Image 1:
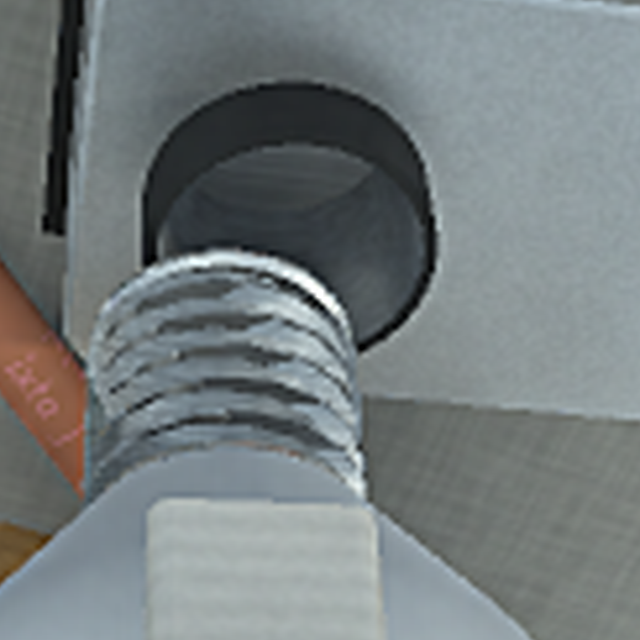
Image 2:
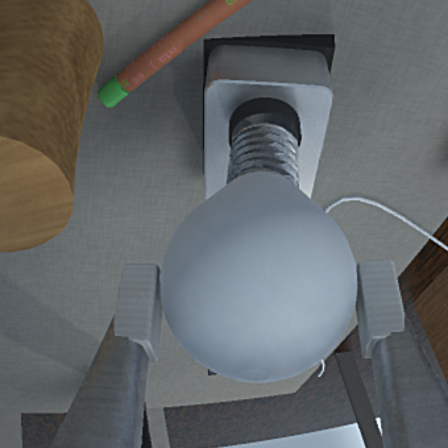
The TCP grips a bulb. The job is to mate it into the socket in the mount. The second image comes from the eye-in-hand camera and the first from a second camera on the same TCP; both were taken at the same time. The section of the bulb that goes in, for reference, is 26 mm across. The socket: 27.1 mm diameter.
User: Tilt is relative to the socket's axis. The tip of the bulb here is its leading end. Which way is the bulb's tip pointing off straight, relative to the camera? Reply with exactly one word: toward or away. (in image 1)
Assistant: toward
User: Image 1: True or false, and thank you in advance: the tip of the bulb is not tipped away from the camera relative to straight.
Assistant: True
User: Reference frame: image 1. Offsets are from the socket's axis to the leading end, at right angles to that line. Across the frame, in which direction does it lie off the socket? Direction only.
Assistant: left
